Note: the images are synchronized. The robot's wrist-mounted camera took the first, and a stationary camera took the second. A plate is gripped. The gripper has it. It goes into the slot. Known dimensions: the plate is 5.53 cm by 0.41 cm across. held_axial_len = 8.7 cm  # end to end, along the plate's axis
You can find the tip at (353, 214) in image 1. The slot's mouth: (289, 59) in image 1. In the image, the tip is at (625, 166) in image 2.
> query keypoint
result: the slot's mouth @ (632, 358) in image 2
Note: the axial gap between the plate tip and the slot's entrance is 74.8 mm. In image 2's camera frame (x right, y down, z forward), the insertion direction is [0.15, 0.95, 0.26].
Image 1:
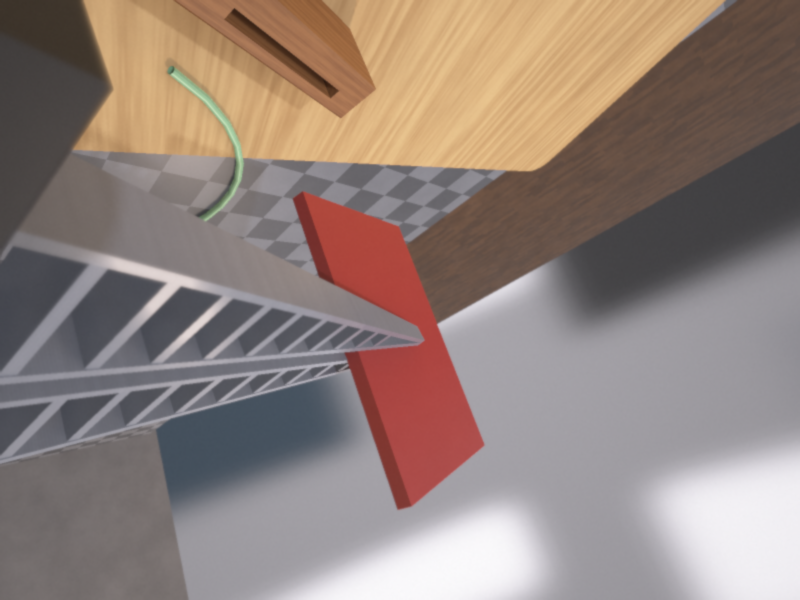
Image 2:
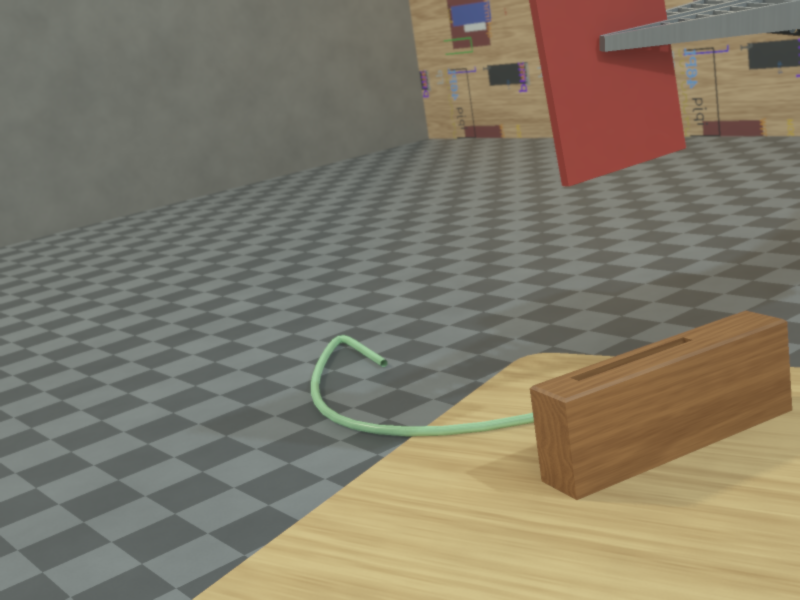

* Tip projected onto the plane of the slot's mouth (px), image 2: (644, 358)
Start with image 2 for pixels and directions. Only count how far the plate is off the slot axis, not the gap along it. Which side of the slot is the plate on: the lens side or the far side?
the lens side
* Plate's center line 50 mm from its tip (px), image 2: (603, 29)
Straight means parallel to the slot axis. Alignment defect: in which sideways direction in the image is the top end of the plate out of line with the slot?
Left
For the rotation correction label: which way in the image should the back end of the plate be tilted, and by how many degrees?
Right, 3.5°
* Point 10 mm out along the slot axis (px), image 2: (630, 334)
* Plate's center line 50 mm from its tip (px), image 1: (405, 354)
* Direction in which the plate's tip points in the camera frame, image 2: [0.21, 0.94, 0.25]
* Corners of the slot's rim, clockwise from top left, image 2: (569, 377), (683, 337), (692, 340), (578, 381)
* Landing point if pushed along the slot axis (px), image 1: (292, 49)
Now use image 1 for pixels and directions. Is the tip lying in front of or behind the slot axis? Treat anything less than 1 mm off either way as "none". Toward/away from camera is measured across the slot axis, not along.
In front
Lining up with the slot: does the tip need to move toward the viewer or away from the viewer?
Away
